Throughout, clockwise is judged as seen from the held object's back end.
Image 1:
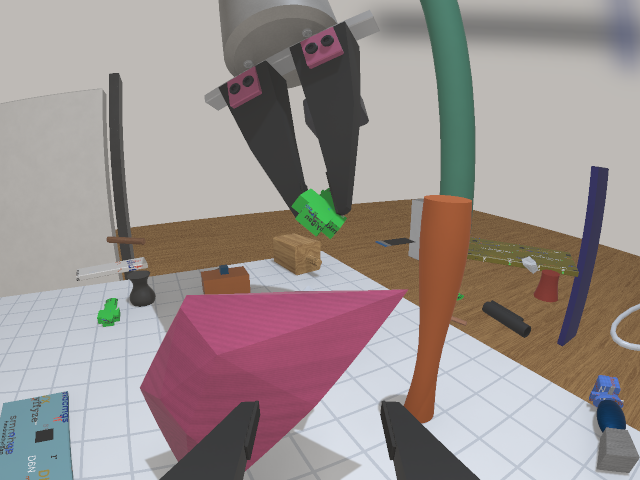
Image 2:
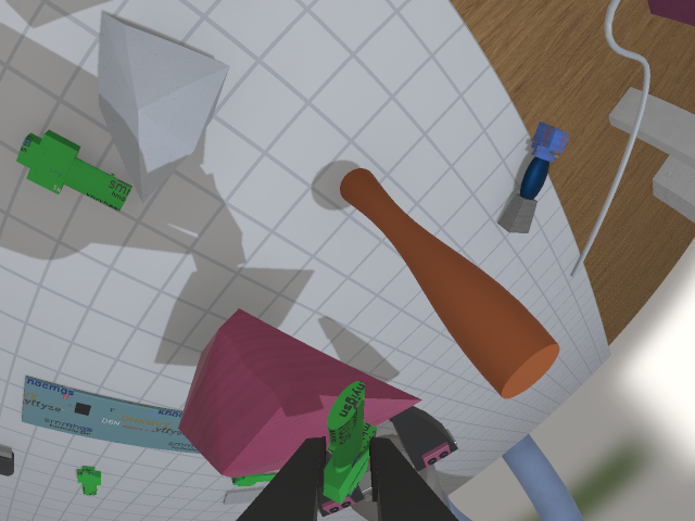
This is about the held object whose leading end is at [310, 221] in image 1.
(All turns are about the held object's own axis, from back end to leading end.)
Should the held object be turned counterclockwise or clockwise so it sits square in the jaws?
counterclockwise

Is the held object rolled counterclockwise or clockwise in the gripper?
clockwise
